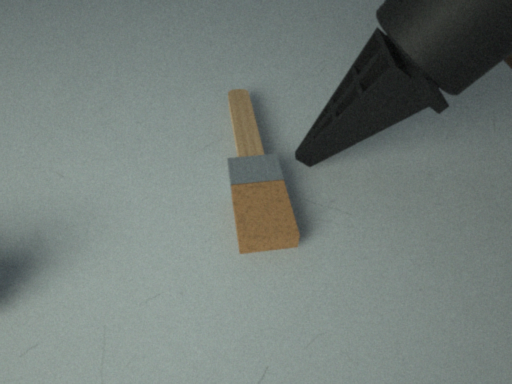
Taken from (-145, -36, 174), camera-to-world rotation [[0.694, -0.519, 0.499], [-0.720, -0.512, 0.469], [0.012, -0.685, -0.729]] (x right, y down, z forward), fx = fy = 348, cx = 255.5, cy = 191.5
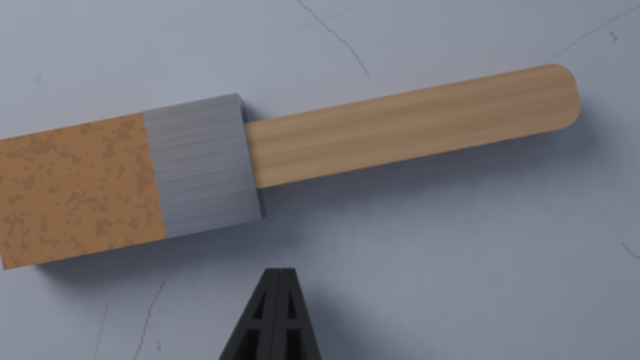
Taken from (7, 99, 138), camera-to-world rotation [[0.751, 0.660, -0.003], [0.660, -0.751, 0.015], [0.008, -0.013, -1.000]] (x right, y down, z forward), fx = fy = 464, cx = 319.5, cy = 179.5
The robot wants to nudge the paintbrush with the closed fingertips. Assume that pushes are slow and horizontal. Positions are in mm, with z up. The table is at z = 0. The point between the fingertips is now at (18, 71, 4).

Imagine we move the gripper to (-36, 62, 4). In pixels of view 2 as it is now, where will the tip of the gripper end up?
(118, 183)

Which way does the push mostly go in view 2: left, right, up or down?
left

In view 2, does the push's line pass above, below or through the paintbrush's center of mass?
Below it

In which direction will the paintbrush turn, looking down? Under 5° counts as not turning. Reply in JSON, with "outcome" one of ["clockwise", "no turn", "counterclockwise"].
{"outcome": "clockwise"}
